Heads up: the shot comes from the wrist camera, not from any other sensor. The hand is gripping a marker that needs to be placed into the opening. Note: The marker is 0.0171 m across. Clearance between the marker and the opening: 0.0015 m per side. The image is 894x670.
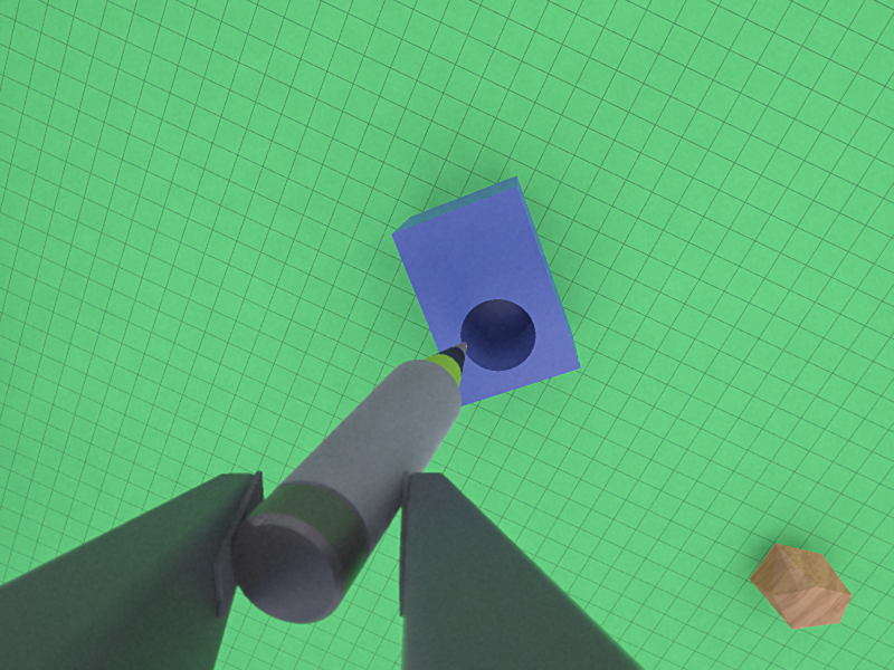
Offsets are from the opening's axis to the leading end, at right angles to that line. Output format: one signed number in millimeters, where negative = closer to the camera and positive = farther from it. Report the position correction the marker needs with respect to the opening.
-2
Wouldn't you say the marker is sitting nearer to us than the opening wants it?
No
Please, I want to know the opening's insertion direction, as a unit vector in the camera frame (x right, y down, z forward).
[0.11, -0.30, 0.95]
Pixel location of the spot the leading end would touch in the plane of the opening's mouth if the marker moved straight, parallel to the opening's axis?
(465, 336)
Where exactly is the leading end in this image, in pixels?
(463, 345)
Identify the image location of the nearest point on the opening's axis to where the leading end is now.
(497, 344)
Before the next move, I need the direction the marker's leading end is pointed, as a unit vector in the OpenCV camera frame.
[0.28, -0.30, 0.91]
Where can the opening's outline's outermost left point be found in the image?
(460, 329)
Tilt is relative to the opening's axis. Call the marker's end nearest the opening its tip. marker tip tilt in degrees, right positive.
10
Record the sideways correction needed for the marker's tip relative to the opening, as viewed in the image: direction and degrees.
Left, 10°
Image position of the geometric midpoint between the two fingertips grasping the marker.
(333, 492)
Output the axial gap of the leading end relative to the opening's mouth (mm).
8 mm
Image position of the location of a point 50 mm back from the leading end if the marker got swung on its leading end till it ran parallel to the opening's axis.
(444, 424)
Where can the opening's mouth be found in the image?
(497, 335)
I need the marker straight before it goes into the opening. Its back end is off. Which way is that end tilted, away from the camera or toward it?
Away from the camera.
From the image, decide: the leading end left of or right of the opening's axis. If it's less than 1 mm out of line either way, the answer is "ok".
left
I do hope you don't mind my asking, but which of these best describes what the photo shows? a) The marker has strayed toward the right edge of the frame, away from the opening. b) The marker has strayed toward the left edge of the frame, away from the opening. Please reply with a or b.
b
